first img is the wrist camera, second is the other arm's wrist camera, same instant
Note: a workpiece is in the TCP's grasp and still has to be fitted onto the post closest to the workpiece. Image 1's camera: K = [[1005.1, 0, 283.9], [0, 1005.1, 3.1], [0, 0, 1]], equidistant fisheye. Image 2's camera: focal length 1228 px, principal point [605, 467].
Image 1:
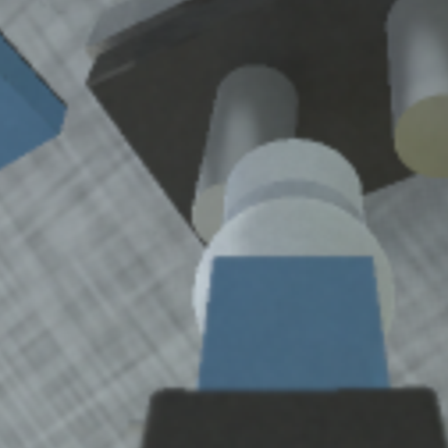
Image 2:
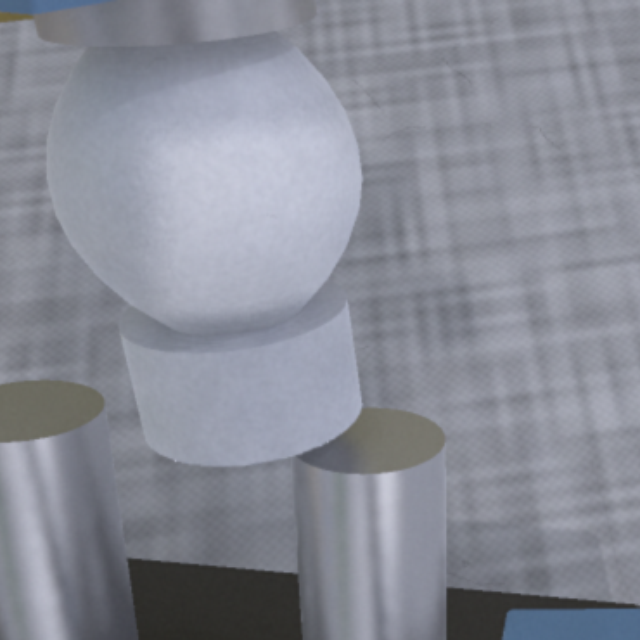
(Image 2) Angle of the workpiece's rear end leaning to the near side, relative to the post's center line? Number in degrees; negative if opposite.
1
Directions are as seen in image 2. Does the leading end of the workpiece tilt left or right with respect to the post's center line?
Right
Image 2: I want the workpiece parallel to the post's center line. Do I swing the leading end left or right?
Left
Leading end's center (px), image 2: [255, 417]
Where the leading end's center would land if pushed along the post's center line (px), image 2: [257, 437]
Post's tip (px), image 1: [239, 219]
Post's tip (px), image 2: [368, 439]
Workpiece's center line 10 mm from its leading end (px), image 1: [293, 230]
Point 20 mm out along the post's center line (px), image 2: [362, 266]
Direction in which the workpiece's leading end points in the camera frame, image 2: [0.03, 0.88, 0.48]
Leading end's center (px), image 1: [293, 196]
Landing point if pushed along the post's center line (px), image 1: [294, 188]
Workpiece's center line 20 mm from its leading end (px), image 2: [222, 241]
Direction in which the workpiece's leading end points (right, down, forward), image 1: [0.00, -0.38, 0.92]
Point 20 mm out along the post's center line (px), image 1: [228, 296]
